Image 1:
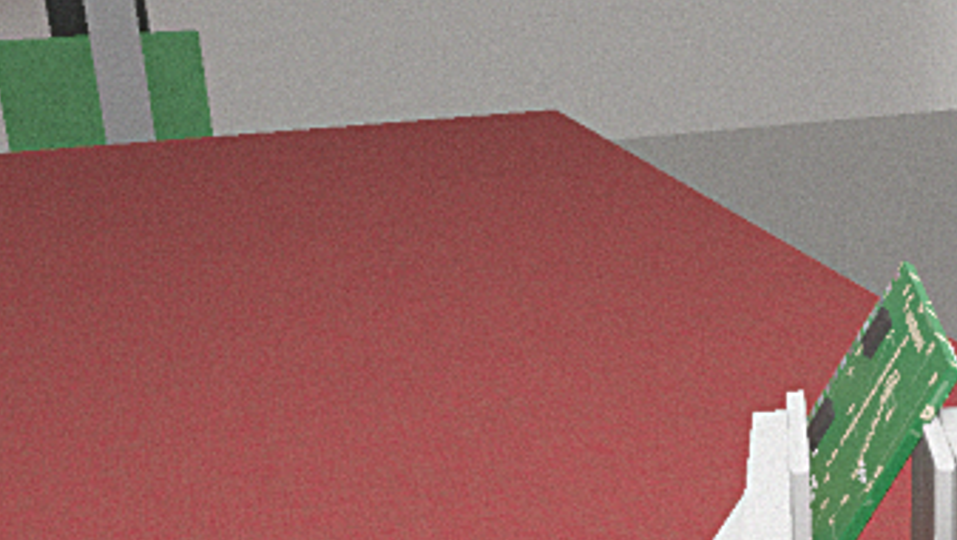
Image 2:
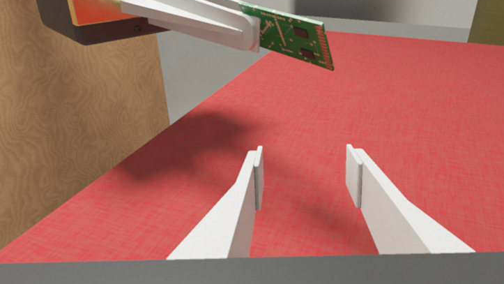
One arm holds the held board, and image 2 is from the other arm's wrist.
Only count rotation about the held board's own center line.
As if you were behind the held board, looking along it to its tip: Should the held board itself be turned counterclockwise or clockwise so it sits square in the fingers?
Counterclockwise
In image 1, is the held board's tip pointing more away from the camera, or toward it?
Away
